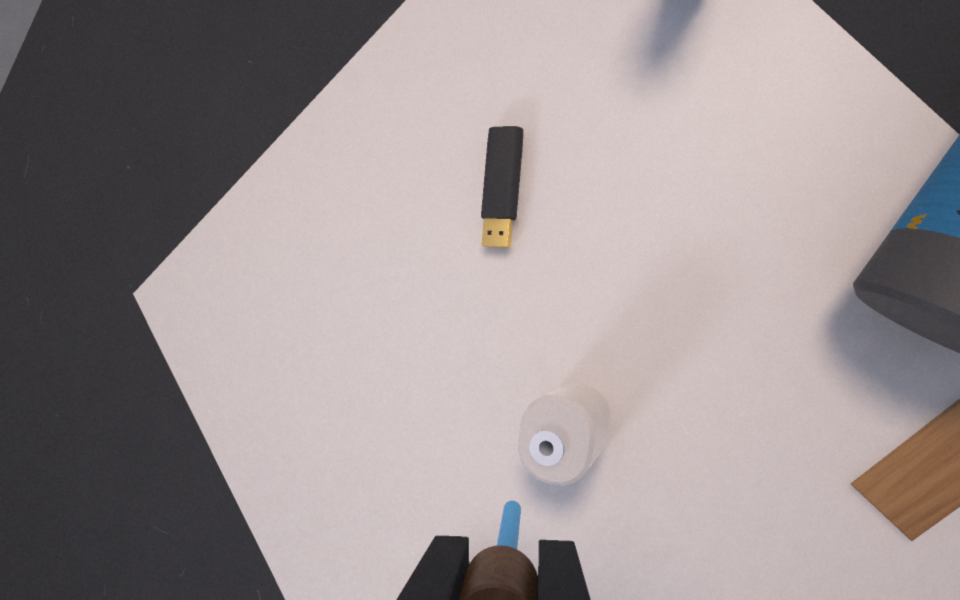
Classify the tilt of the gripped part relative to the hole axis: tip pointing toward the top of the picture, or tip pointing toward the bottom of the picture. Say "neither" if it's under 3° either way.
neither
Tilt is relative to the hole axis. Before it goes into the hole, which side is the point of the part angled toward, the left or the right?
It's angled toward the left.
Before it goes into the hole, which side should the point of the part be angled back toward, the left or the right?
It should be angled back toward the right.
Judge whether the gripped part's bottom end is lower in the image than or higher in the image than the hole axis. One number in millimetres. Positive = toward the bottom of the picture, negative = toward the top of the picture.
+9.6
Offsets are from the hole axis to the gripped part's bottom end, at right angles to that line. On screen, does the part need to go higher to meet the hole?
Yes
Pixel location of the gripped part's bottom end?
(512, 509)
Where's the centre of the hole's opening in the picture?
(546, 448)
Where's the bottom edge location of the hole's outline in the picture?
(546, 456)
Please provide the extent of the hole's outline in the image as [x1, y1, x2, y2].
[538, 440, 553, 456]
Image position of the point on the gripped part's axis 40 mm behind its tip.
(502, 579)
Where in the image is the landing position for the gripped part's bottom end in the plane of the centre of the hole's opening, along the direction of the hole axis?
(544, 476)
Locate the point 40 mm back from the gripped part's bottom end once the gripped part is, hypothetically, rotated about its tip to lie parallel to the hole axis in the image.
(452, 570)
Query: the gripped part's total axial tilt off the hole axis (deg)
15°
